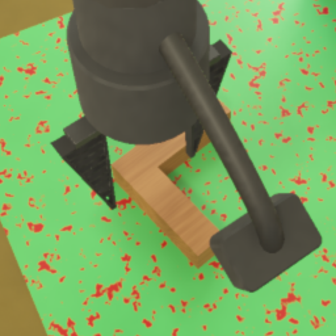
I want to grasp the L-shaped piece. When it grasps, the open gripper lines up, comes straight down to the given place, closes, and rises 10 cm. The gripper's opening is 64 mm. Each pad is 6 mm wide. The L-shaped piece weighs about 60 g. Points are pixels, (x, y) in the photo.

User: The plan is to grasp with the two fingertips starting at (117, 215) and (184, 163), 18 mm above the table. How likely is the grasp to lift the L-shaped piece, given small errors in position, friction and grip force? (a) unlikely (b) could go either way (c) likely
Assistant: c
